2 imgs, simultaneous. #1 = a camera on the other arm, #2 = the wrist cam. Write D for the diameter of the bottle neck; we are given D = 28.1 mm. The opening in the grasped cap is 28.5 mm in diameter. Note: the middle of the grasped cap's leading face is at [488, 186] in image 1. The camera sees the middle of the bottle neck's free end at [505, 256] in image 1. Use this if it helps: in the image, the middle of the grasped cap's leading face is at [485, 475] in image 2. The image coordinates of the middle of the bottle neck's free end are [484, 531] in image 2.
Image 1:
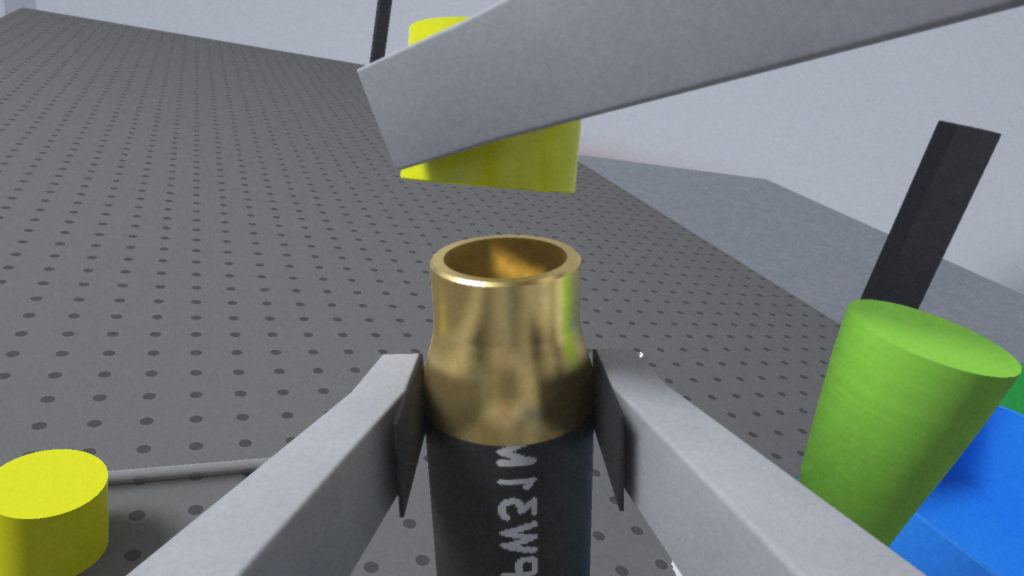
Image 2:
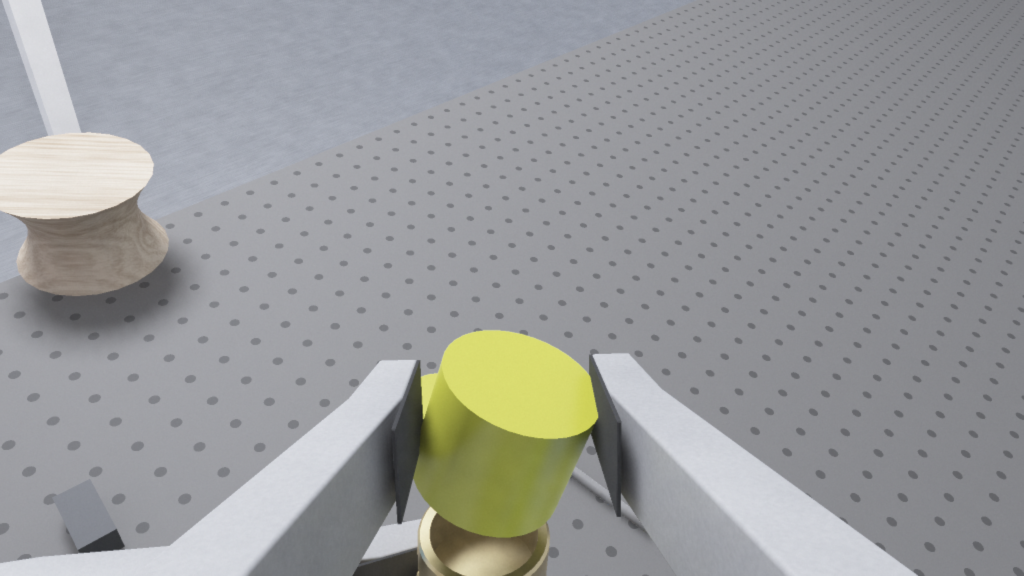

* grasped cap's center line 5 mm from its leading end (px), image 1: [490, 158]
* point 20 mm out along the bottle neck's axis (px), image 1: [502, 148]
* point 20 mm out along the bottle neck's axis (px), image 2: [486, 461]
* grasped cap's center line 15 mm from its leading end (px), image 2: [506, 421]
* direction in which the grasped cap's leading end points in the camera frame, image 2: [-0.29, 0.83, 0.47]
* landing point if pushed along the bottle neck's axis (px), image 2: [484, 519]
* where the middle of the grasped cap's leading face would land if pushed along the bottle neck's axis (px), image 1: [490, 254]

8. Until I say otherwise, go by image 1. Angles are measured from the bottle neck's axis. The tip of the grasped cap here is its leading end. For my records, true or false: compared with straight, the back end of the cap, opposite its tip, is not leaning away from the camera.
False

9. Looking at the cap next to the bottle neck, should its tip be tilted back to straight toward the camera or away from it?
Its tip should be tilted back away from the camera.

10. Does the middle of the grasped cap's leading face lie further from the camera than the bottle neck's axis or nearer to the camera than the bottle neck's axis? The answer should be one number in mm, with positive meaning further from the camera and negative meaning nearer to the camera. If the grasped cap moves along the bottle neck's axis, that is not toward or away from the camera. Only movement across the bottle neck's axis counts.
1.5

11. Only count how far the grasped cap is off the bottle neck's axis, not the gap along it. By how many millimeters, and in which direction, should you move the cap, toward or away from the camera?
1.5 mm toward the camera
